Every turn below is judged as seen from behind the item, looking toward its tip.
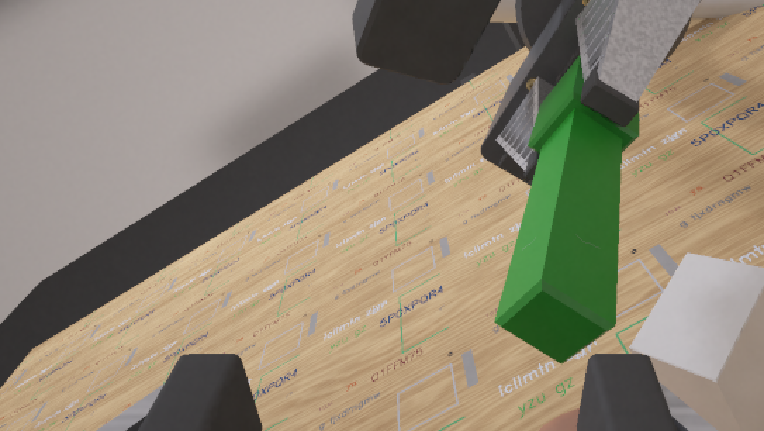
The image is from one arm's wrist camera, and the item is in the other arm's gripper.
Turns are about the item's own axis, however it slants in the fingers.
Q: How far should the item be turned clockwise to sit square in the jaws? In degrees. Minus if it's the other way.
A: 3.3

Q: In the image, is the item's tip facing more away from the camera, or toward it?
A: Toward
